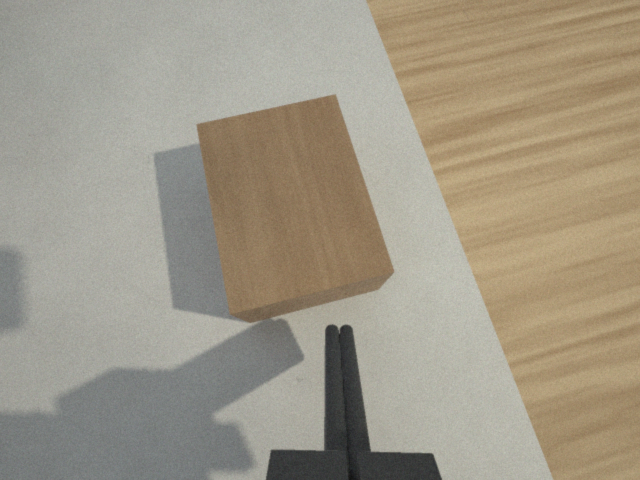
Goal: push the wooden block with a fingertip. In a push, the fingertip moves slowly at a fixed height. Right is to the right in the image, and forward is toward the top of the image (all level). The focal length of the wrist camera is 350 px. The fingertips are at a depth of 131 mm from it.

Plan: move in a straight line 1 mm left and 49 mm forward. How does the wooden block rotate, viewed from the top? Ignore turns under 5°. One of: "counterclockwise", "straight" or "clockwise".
counterclockwise
